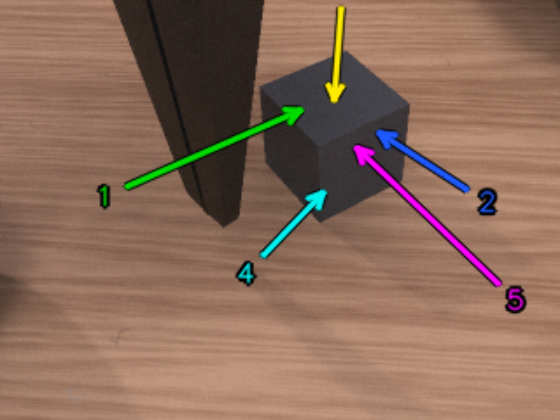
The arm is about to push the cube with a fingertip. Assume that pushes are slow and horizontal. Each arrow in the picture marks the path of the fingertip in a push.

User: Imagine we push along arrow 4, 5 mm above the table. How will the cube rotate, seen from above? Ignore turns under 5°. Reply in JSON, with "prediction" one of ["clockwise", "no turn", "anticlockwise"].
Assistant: {"prediction": "anticlockwise"}
